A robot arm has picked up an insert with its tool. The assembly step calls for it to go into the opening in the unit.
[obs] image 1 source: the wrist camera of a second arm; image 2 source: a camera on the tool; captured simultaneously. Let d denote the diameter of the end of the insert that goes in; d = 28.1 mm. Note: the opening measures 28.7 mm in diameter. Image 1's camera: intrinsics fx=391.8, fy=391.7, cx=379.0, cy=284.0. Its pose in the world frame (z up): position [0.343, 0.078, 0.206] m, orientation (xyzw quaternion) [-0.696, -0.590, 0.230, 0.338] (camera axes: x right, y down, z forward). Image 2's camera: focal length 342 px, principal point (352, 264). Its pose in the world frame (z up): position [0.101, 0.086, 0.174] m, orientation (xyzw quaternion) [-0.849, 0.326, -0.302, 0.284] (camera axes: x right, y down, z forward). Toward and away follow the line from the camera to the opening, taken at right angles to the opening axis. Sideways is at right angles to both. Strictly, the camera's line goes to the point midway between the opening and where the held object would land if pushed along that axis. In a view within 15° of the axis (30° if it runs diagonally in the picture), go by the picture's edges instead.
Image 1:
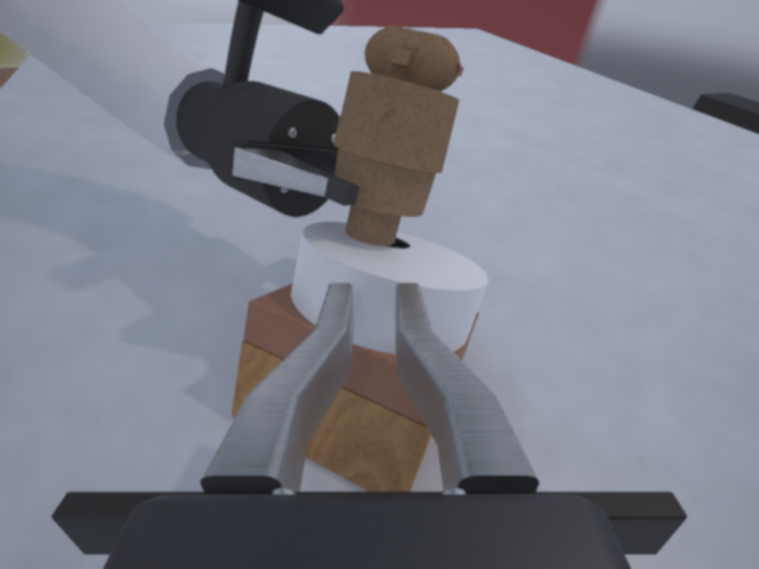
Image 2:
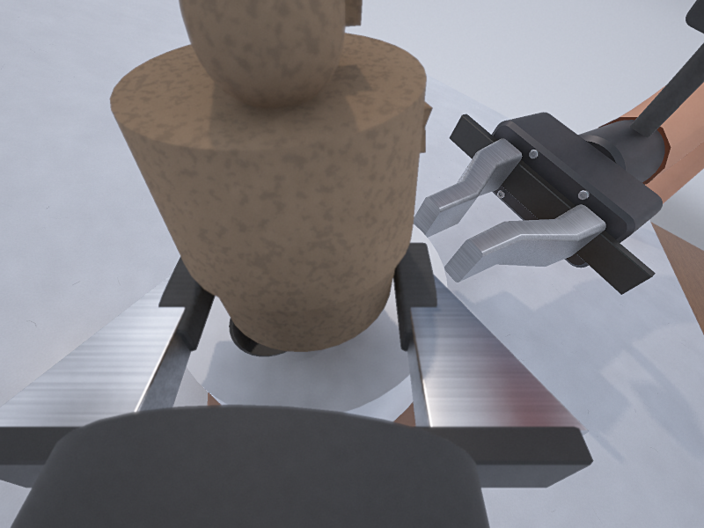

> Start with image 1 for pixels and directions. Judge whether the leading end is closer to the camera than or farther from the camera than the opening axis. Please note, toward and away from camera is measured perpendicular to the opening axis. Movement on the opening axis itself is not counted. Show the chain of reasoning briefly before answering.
Image 1: leading end at (369, 236), opening at (385, 239)
Image 2: leading end at (315, 313), opening at (272, 316)
Let g be the gap along the axis, d the offset away from image 1's camera, and s the offset to the right in image 1
s ≈ -9.0 mm
In image 1 it looks -0.6 mm out along the axis: 0.97 g + 0.23 d = -0.6
In image 2 it looks 13.1 mm across the axis (right is positive): -1.0 d - 0.06 s = 13.1
Solving: g = 2.4 mm, d = -12.6 mm
Answer: closer
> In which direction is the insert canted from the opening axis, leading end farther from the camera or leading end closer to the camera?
farther
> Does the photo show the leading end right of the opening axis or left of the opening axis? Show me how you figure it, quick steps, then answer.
Leading end at (369, 236), opening at (385, 239)
Gap along the axis ≈ 2.4 mm
Pushed straight in, it lands at (368, 240)
Its miss has a component of 15.7 px left
Scale that way ≈ 1.76 px/mm
Offset = 15.7 / 1.76 = 8.9 mm
Answer: left
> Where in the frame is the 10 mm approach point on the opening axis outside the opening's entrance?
(389, 223)
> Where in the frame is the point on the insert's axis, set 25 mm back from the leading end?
(380, 192)
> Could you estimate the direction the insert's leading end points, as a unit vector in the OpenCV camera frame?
[-0.23, 0.89, 0.39]
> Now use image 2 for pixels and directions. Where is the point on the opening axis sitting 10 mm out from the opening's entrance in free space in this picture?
(265, 300)
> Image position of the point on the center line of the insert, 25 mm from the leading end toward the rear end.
(306, 265)
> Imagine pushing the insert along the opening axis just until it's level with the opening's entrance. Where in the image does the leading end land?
(316, 317)
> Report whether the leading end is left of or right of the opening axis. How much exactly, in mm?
13.8 mm right
